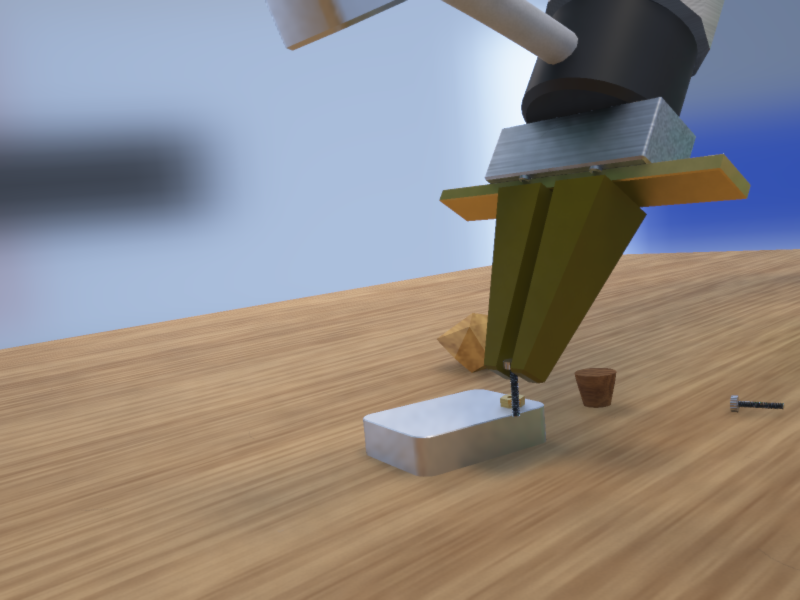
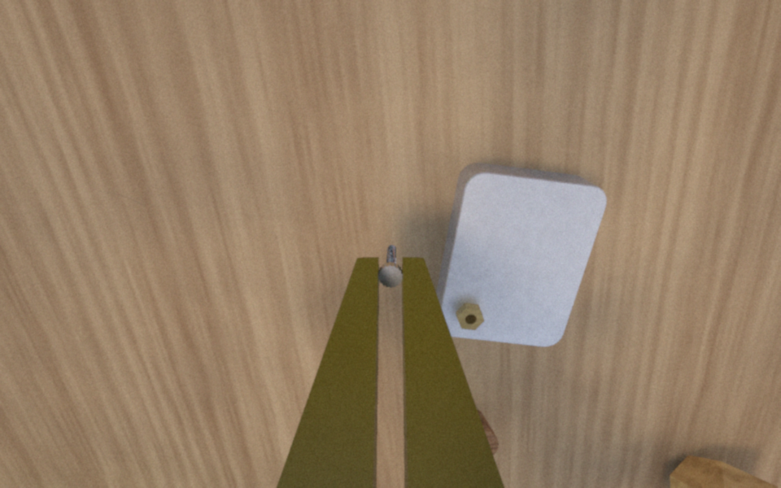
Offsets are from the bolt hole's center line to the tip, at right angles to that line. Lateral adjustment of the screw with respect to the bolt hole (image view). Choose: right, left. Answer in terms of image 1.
Left

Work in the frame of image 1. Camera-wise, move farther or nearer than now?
Farther

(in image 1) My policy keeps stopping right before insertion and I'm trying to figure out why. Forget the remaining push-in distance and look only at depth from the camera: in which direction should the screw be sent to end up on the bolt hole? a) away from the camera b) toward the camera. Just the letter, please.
a
